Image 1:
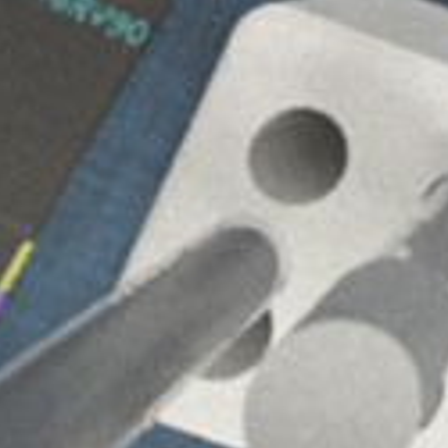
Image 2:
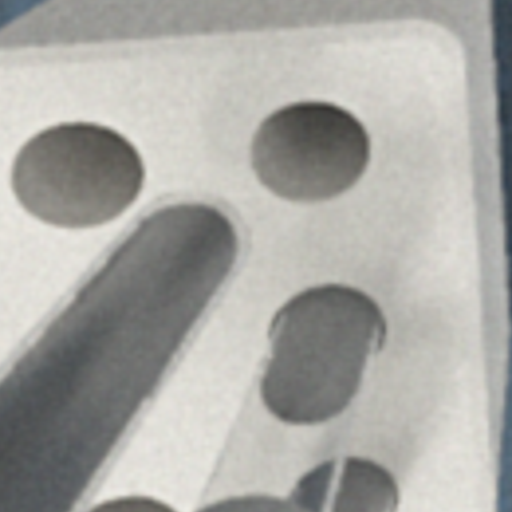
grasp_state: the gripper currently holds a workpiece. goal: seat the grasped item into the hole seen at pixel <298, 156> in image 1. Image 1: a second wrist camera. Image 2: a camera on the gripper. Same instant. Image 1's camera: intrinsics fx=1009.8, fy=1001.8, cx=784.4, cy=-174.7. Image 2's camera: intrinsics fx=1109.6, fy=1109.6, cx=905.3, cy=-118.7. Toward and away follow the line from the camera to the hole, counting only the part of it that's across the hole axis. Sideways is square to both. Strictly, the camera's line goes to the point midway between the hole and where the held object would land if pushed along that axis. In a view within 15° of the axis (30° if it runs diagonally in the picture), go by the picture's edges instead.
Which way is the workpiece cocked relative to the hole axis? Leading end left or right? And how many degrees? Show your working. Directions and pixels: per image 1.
Leading end at (243, 262)
20 mm back along its center line: (120, 364)
If it were straight, that would be at (127, 354)
The difference has a component of 6.6 px left
At about 14.62 px/mm, that's 6.6 / 14.62 = 0.5 mm
Its tail end leans asin(0.5 / 20) = 1° that way, so its leading end points right
So: Right, 1 degree
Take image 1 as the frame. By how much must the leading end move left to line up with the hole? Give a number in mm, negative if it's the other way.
-0.6
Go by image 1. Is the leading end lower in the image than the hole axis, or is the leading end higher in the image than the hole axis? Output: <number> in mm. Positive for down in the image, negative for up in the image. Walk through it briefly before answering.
Leading end at (243, 262), hole at (298, 156)
Gap along the axis ≈ 11.1 mm
Pushed straight in, it lands at (289, 226)
Its miss has a component of 69.6 px down in the image
Scale that way ≈ 9.85 px/mm
Offset = 69.6 / 9.85 = 7.1 mm
So: 7.1
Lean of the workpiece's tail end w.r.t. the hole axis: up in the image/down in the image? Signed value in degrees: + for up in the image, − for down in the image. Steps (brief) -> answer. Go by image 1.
Leading end at (243, 262)
20 mm back along its center line: (120, 364)
If it were straight, that would be at (127, 354)
The difference has a component of 9.5 px down in the image
At about 14.26 px/mm, that's 9.5 / 14.26 = 0.7 mm
Its tail end leans asin(0.7 / 20) = 2° that way, so its leading end points up in the image
So: -2
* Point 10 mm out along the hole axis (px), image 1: (259, 180)
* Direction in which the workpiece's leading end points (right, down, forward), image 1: [-0.08, 0.06, 0.99]
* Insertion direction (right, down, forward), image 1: [-0.11, 0.09, 0.99]
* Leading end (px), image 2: (192, 238)
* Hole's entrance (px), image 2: (311, 152)
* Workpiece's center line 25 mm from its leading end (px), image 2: (43, 432)
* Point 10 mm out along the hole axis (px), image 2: (285, 199)
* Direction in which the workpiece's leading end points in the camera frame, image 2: [-0.25, -0.17, 0.95]
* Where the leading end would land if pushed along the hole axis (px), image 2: (230, 180)
